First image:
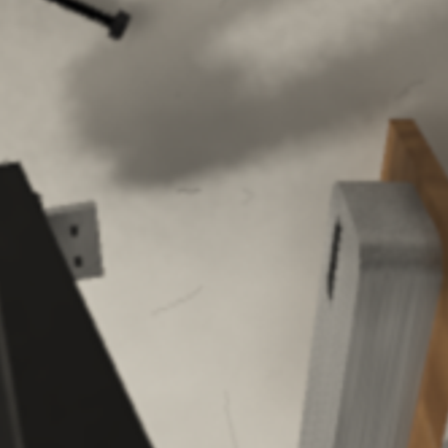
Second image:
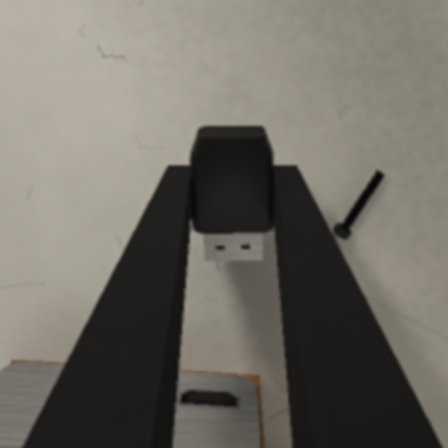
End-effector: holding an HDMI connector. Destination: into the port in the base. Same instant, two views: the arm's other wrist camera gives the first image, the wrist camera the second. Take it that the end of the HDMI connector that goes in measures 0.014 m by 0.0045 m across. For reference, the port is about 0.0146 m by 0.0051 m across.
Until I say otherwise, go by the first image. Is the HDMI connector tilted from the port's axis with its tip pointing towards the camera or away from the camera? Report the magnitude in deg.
6.9 degrees away
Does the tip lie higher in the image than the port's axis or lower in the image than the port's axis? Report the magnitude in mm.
3.0 mm higher
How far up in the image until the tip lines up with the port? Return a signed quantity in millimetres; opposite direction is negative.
-3.0
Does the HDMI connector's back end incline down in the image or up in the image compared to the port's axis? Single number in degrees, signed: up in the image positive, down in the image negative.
-9.7
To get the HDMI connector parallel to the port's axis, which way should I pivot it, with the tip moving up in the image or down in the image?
down
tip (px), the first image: (98, 236)
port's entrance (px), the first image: (333, 258)
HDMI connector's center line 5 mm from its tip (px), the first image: (70, 240)
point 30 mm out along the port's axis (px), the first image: (154, 254)
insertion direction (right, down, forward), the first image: [0.98, 0.02, -0.19]
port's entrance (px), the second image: (209, 398)
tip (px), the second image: (233, 255)
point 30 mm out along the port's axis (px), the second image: (217, 291)
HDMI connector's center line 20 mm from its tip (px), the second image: (232, 186)
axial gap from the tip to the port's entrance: 39.7 mm
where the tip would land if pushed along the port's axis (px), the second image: (221, 397)
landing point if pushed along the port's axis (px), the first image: (335, 241)
